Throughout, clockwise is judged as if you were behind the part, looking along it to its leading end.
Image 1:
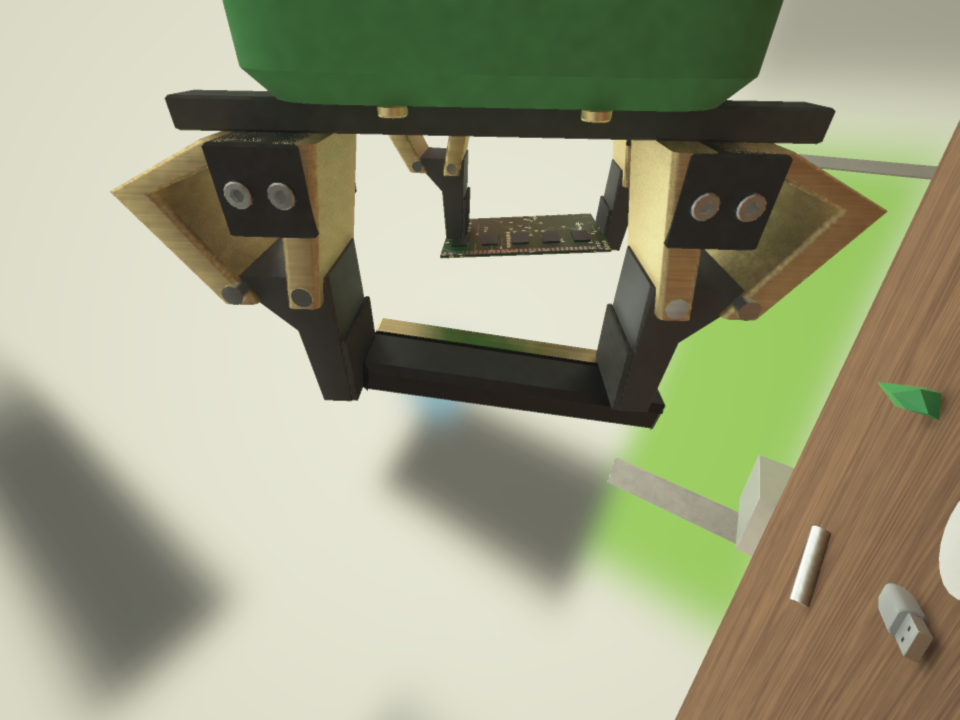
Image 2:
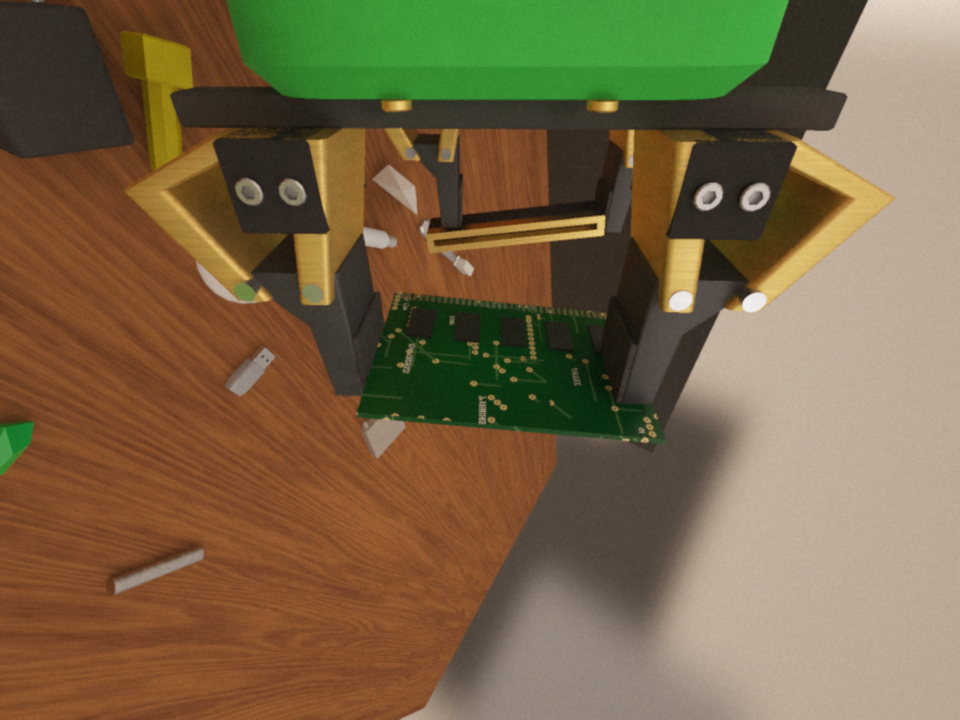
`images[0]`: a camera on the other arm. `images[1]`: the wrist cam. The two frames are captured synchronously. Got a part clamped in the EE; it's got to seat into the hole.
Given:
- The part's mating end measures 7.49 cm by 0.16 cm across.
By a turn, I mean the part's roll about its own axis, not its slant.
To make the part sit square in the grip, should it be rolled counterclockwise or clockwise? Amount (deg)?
6° counterclockwise

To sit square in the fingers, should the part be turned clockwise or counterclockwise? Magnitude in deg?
6° counterclockwise

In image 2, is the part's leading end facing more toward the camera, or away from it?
away
